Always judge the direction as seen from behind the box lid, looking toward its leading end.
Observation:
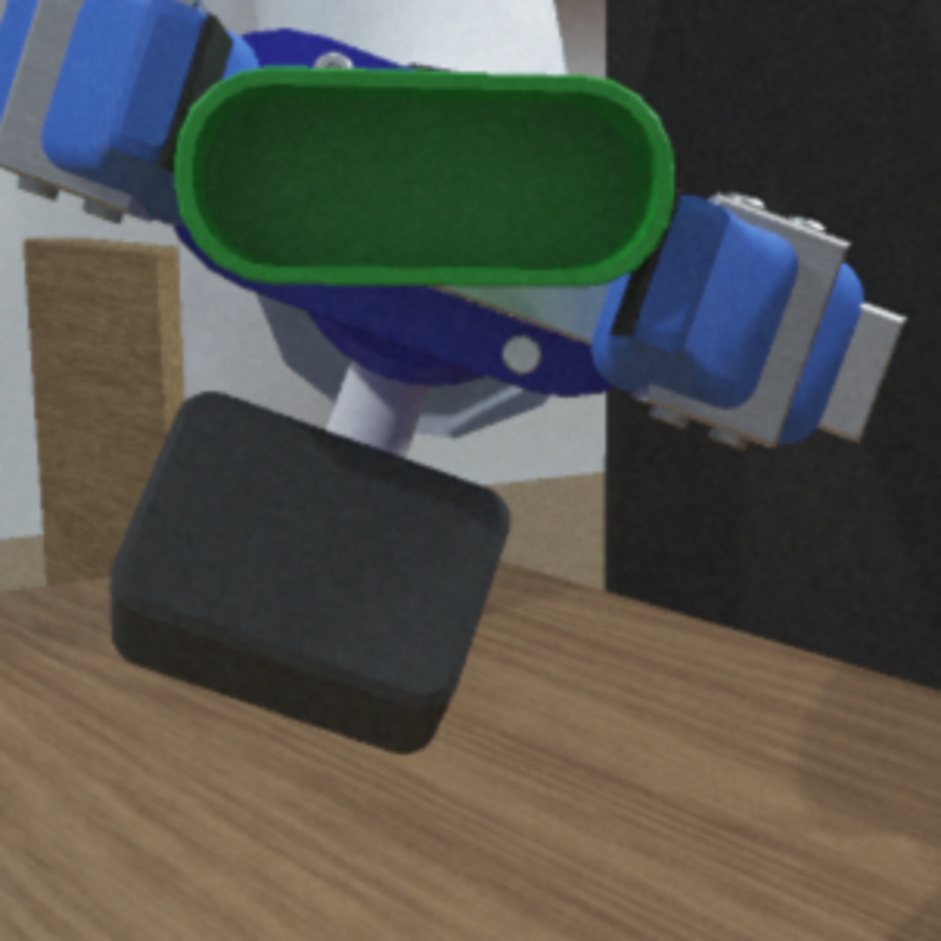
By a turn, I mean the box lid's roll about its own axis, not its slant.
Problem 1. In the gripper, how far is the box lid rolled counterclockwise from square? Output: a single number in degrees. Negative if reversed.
-19
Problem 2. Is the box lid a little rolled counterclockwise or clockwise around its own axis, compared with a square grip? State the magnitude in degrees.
clockwise, 19°
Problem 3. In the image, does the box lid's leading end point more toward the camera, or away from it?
toward
